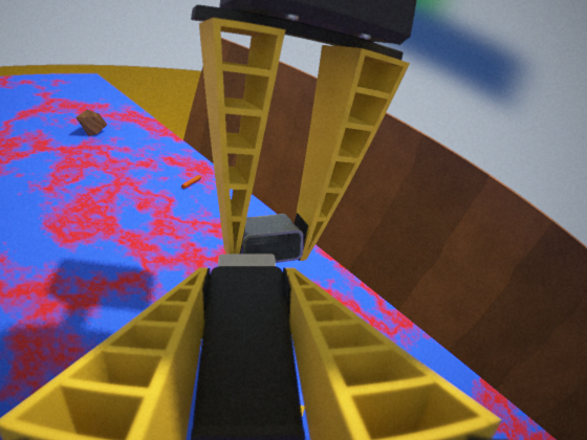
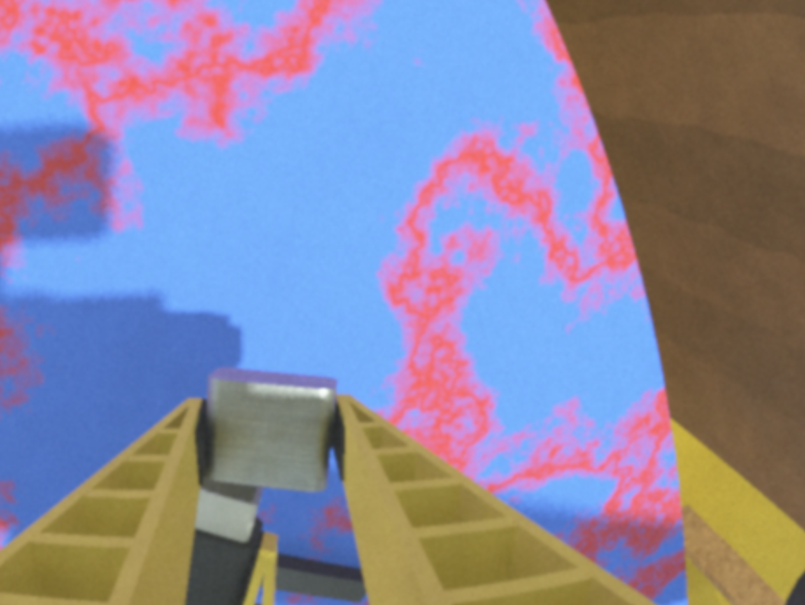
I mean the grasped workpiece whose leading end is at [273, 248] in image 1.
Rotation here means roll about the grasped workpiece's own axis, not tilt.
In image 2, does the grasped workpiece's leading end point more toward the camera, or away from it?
Away

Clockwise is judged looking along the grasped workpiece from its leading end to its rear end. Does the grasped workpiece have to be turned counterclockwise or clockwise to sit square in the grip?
Clockwise

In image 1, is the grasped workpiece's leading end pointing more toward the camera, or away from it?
Toward
